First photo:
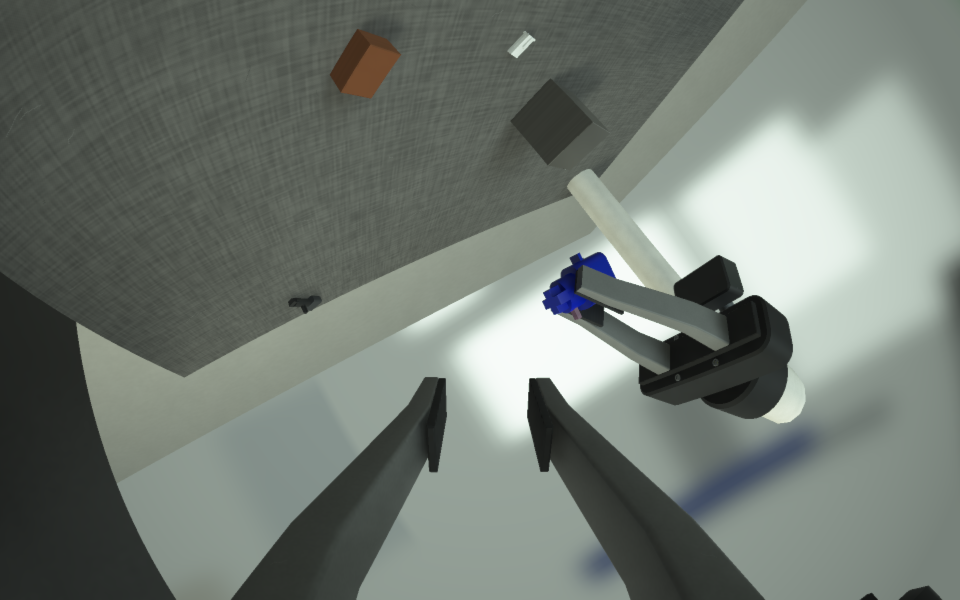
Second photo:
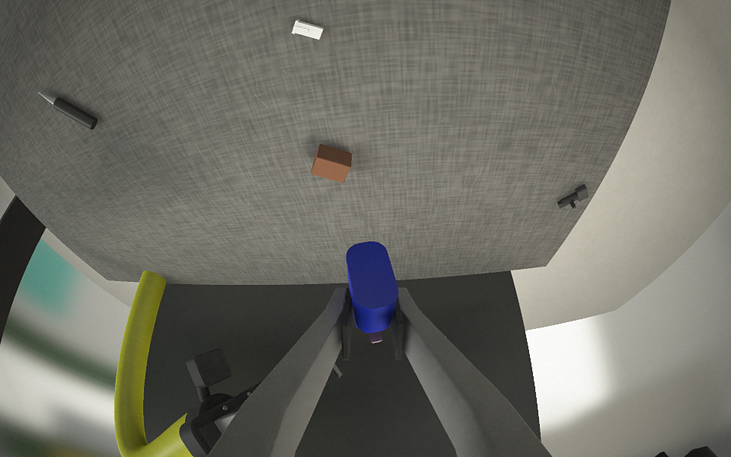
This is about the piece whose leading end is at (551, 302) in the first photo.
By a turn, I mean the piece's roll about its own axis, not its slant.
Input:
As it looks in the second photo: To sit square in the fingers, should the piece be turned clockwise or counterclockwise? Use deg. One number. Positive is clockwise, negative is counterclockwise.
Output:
12

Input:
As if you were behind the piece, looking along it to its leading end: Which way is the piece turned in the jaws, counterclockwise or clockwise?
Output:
counterclockwise

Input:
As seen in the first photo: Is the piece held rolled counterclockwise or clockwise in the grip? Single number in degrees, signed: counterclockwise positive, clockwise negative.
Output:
-12

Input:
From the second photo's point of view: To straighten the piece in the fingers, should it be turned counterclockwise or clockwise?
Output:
clockwise
